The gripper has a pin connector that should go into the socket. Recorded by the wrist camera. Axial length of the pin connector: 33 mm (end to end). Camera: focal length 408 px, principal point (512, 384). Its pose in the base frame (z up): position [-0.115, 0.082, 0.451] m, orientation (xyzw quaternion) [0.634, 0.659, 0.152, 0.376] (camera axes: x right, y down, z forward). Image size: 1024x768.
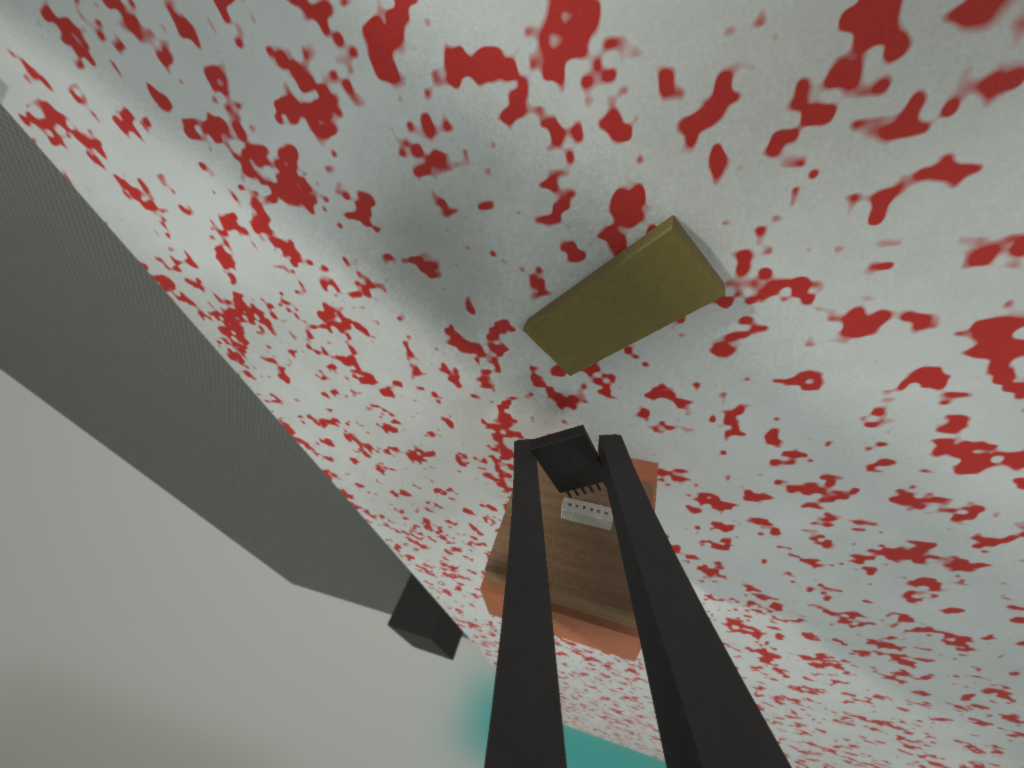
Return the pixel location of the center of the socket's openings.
(587, 508)
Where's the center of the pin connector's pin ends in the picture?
(588, 492)
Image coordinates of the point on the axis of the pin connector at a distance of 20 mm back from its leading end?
(570, 461)
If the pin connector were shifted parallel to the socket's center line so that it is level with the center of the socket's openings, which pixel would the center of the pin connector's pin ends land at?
(587, 508)
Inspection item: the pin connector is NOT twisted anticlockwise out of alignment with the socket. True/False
False
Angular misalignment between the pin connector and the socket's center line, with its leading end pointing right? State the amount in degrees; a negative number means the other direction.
18
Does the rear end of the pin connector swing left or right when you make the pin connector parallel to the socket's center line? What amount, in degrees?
18° right
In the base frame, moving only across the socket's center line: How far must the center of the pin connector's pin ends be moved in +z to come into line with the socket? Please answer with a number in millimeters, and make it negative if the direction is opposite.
0.0
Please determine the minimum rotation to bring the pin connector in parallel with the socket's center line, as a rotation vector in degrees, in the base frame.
[0, -7, -17]
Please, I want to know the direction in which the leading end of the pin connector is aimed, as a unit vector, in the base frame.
[0.95, 0.30, -0.13]
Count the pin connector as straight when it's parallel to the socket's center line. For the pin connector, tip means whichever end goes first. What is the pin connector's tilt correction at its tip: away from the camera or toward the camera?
The tip needs 6° toward the camera.
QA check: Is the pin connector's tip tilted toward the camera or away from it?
The tip is tilted 6° away from the camera.
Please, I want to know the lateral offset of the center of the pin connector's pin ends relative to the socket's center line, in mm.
0.0
